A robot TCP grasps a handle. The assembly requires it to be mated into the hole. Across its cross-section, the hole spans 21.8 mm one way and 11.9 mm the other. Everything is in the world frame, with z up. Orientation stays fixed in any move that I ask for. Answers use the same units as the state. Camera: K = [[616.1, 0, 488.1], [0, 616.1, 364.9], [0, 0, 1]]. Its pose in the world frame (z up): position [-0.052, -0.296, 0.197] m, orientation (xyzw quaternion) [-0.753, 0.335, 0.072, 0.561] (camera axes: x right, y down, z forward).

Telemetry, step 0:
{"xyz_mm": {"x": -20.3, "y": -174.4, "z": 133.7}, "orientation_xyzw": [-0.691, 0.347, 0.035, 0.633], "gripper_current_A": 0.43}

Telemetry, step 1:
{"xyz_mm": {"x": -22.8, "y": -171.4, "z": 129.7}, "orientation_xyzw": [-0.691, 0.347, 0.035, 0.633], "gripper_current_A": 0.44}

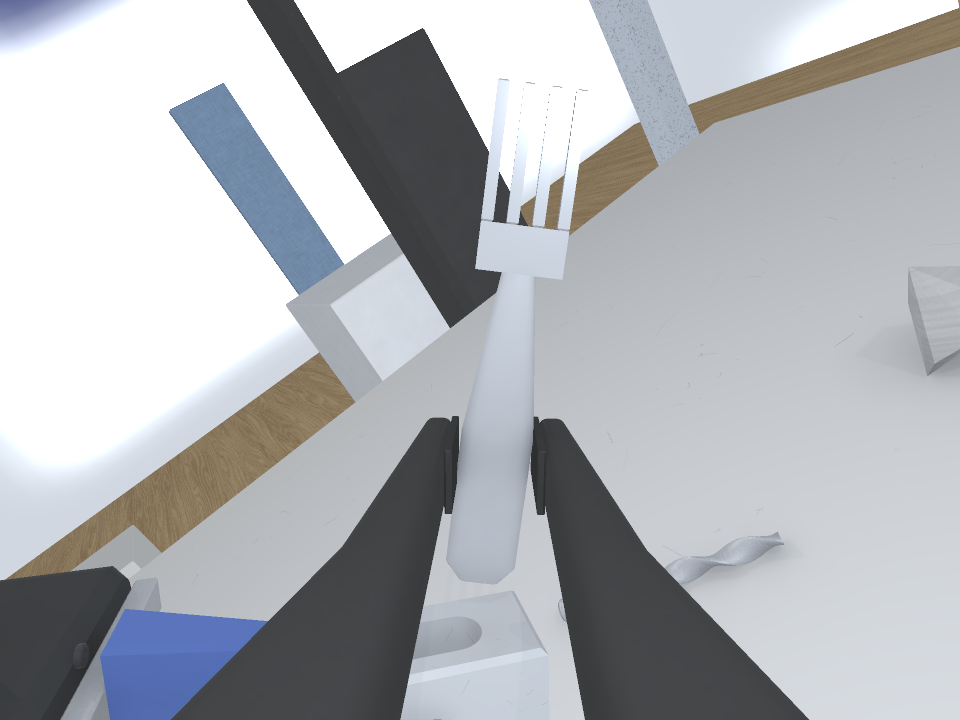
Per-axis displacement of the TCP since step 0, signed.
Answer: {"x": -2.5, "y": 3.0, "z": -4.0}

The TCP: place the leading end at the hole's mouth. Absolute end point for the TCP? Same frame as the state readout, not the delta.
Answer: {"x": -38.3, "y": -174.8, "z": 128.5}
